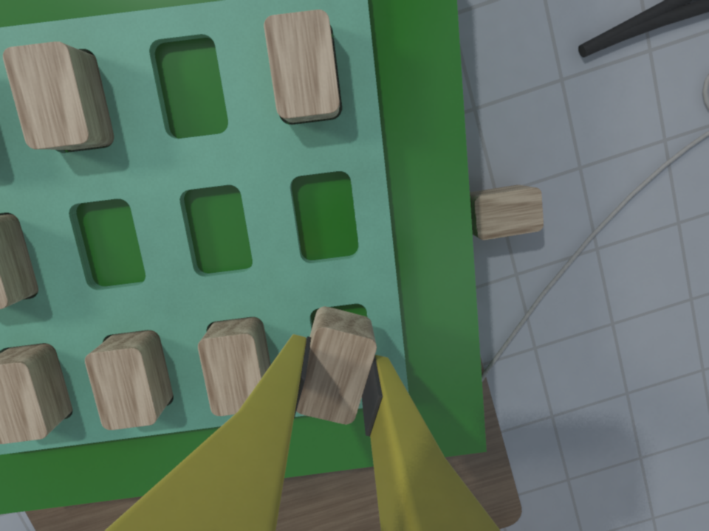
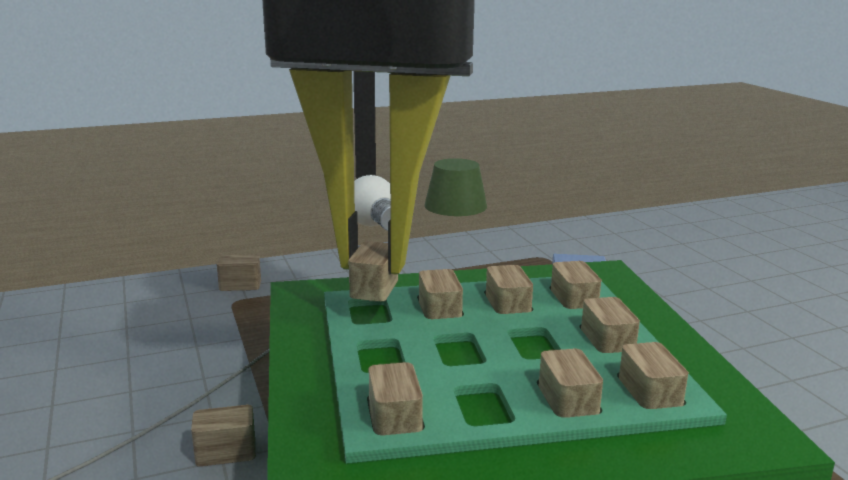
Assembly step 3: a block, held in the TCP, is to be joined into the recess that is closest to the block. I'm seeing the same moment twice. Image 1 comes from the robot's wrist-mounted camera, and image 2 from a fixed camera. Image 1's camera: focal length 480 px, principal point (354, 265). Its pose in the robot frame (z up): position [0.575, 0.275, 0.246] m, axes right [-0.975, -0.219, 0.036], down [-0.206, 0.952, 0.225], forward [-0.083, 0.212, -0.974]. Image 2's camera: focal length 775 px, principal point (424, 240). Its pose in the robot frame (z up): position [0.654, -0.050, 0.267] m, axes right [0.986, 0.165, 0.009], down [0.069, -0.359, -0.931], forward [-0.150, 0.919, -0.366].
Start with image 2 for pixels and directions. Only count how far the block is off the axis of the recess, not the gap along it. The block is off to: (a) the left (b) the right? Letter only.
b
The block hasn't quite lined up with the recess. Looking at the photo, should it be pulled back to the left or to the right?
It should be pulled back to the left.
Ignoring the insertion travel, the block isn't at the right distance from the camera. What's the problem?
It's too close to the camera.
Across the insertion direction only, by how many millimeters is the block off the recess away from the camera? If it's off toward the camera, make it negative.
-5 mm
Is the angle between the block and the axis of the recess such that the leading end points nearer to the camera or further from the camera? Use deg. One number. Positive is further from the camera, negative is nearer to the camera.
0
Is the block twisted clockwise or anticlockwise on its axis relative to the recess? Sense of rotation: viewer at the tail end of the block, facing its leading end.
Clockwise
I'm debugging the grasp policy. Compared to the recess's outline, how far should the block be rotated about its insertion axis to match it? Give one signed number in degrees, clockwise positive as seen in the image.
-23°
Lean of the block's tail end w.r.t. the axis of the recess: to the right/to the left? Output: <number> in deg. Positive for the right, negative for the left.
0
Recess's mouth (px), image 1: (342, 345)
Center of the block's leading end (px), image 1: (335, 350)
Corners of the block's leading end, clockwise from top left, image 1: (318, 304), (374, 318), (350, 394), (297, 381)
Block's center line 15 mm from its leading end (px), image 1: (335, 367)
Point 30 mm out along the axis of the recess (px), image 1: (343, 378)
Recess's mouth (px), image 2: (369, 310)
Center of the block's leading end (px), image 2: (374, 288)
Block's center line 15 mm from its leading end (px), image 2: (373, 264)
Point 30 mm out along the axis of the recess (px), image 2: (368, 263)
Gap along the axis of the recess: 16 mm
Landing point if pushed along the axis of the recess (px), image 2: (374, 313)
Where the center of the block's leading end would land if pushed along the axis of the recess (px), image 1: (335, 334)
